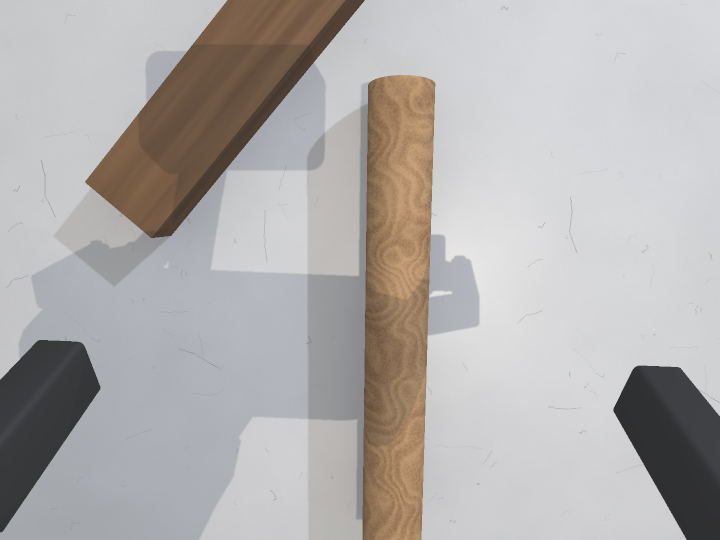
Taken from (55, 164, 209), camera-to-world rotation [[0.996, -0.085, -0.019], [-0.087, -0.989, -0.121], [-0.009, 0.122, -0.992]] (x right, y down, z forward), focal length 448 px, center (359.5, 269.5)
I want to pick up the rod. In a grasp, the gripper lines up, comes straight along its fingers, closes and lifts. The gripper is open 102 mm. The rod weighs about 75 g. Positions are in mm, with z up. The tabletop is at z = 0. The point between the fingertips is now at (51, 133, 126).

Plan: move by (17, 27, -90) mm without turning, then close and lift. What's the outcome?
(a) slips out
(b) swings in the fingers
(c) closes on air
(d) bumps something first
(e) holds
c

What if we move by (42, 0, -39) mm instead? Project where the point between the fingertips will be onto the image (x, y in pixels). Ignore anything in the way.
(507, 314)

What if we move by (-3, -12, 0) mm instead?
(347, 437)

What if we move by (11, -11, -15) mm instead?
(410, 394)

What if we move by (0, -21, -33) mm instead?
(365, 408)

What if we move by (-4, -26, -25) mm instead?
(351, 440)

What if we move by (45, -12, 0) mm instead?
(591, 418)

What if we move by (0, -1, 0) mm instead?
(358, 382)
